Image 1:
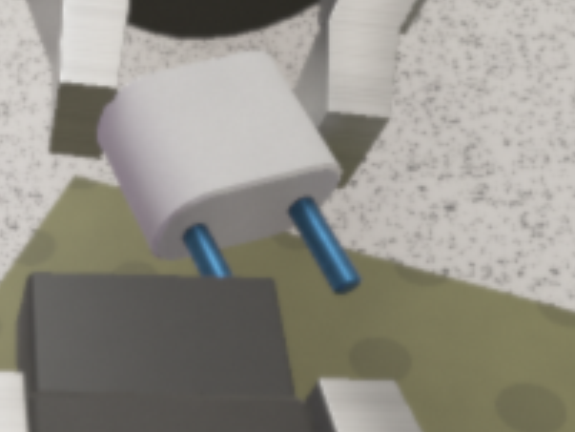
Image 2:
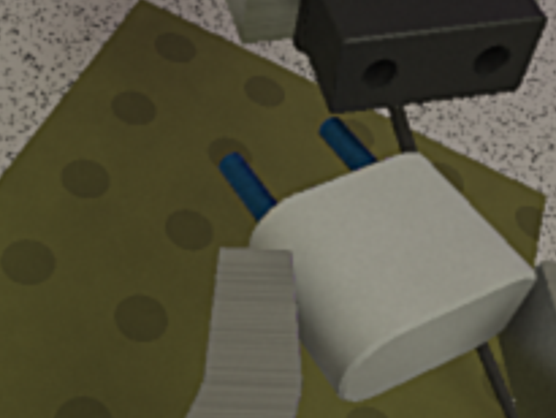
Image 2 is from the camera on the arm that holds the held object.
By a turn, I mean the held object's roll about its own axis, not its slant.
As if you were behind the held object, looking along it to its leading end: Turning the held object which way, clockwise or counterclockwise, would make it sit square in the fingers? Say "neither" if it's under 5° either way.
neither
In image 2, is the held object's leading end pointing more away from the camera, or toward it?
Away
